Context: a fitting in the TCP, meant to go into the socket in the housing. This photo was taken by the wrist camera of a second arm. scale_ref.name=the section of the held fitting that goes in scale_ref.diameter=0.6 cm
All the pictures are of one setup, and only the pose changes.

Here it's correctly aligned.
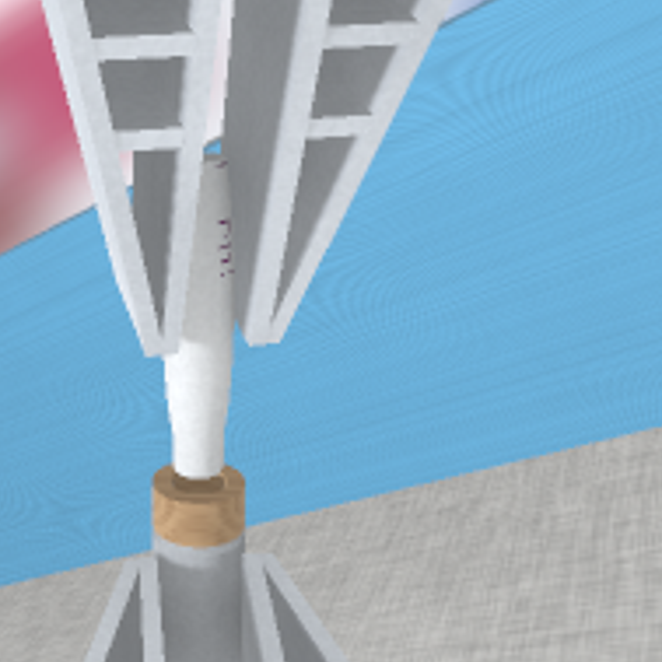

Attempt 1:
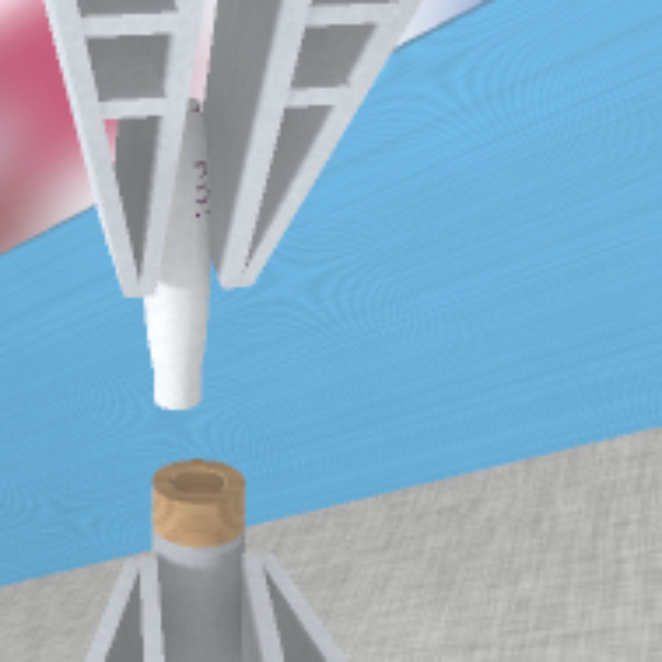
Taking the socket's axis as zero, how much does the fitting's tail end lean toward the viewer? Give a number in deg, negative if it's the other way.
2
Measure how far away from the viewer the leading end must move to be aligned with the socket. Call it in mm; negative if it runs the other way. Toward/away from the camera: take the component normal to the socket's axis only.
-8.6
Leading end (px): (177, 399)
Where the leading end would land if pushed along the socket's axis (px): (178, 449)
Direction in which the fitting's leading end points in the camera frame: [0.03, 0.94, 0.34]
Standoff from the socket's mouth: 6.9 mm

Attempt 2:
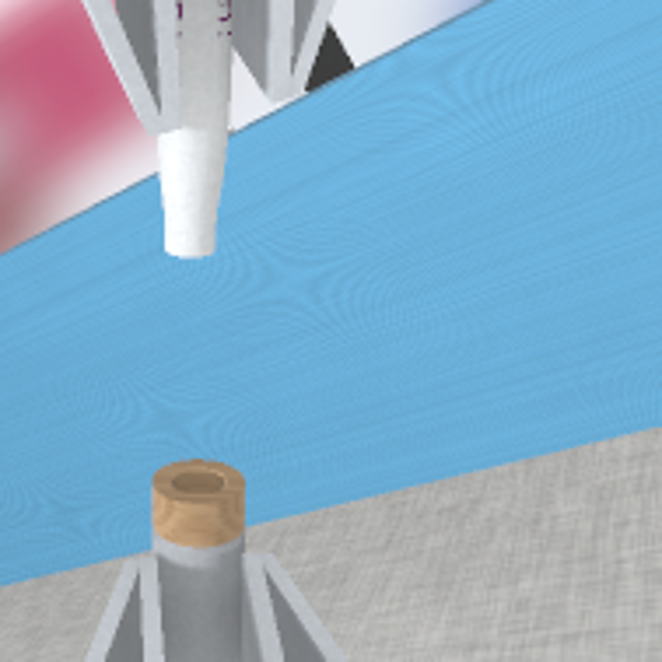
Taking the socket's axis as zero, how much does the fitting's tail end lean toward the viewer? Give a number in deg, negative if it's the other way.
1
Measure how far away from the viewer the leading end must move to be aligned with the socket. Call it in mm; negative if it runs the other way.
-4.7
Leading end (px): (189, 250)
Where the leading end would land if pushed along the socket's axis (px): (191, 463)
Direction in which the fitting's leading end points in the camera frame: [0.00, 0.94, 0.33]
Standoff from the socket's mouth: 27.9 mm

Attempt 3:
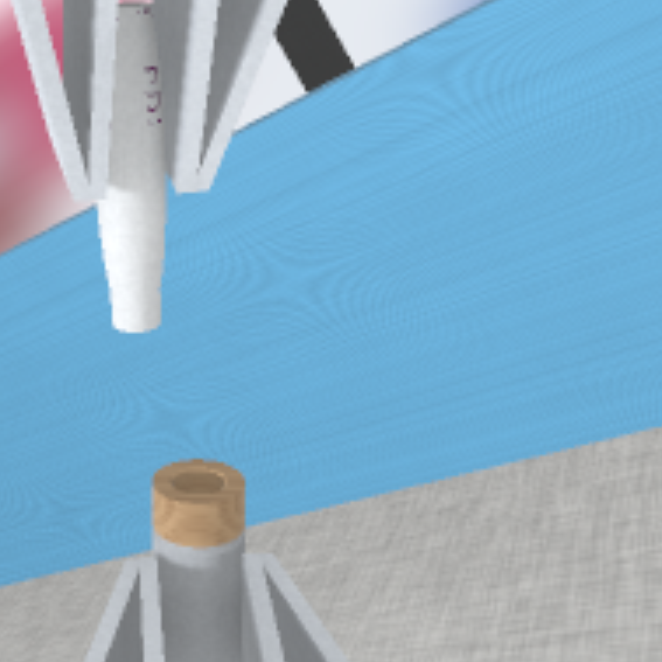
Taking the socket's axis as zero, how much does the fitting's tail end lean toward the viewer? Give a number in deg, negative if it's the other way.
2
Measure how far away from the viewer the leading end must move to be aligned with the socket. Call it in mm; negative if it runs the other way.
-6.6
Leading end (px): (136, 323)
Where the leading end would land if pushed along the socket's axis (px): (139, 456)
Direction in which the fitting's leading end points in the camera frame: [0.05, 0.94, 0.33]
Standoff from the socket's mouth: 18.1 mm

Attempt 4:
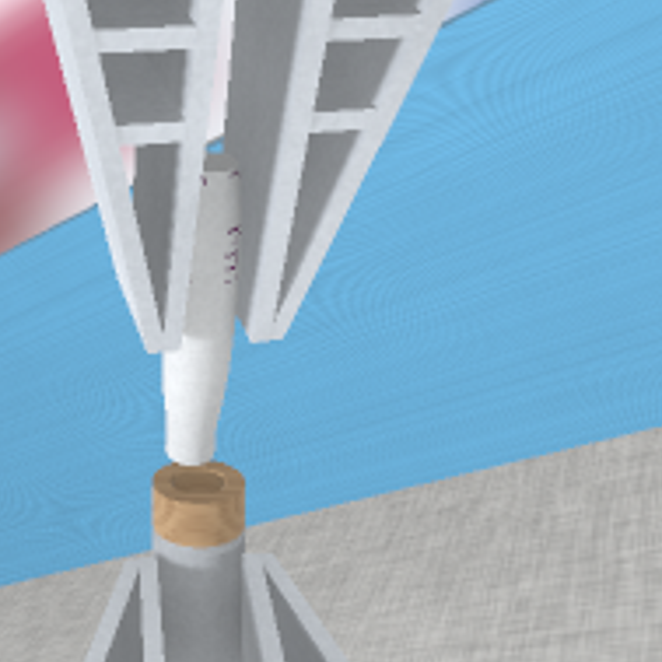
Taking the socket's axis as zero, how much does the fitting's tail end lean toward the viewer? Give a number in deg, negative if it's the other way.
10
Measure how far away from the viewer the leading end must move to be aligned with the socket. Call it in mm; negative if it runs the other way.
-2.5
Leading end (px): (189, 451)
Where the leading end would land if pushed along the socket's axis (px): (189, 471)
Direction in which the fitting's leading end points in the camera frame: [-0.02, 0.88, 0.47]
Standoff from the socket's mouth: 2.7 mm

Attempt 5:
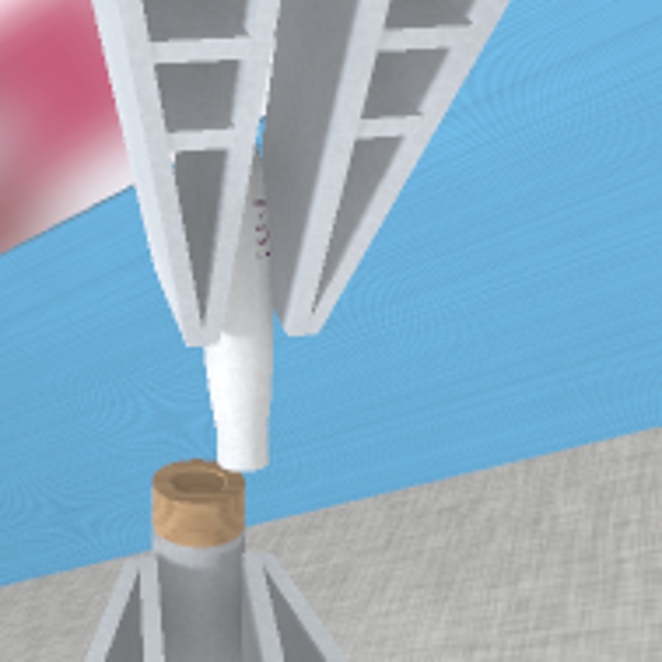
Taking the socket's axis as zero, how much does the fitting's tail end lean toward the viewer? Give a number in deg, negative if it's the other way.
-9
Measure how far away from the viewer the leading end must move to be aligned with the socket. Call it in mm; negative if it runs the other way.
1.0
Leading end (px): (243, 463)
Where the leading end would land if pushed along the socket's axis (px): (243, 485)
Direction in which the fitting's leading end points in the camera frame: [0.06, 0.99, 0.15]
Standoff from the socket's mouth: 3.0 mm

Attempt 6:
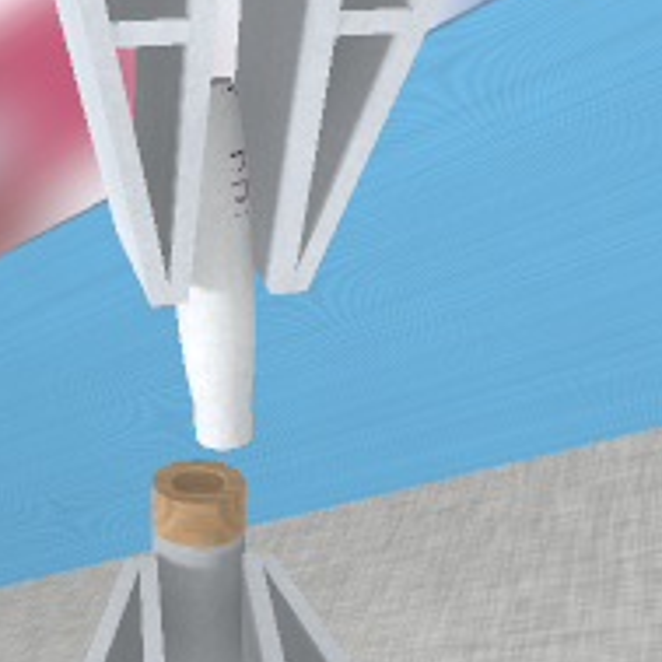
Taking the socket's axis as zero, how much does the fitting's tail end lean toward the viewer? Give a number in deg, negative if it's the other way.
1
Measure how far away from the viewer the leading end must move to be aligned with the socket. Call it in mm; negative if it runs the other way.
12.1
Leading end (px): (224, 437)
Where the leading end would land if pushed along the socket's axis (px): (223, 533)
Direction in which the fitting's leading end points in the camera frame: [0.09, 0.94, 0.32]
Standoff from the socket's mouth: 11.7 mm

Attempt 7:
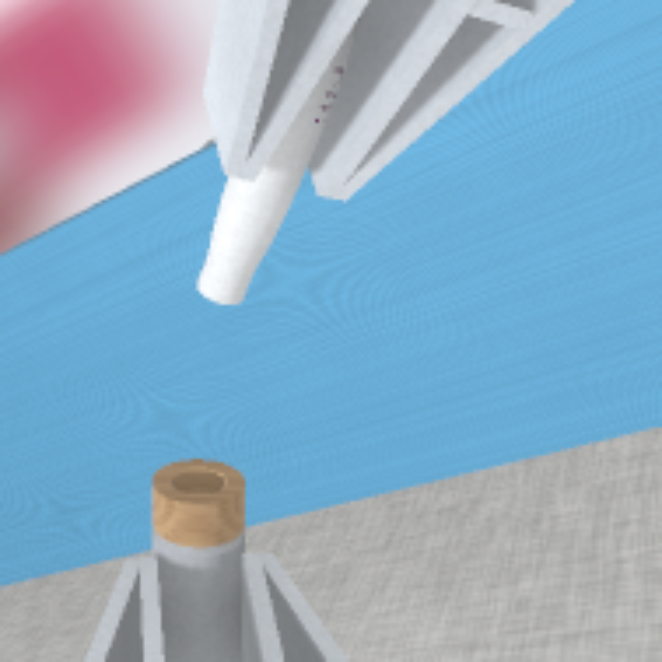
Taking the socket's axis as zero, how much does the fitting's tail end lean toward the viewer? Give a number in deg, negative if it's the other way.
7
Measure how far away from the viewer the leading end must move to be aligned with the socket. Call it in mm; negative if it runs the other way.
-10.7
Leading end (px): (219, 293)
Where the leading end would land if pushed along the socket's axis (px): (218, 442)
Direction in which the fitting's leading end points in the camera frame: [-0.29, 0.85, 0.43]
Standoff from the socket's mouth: 20.6 mm
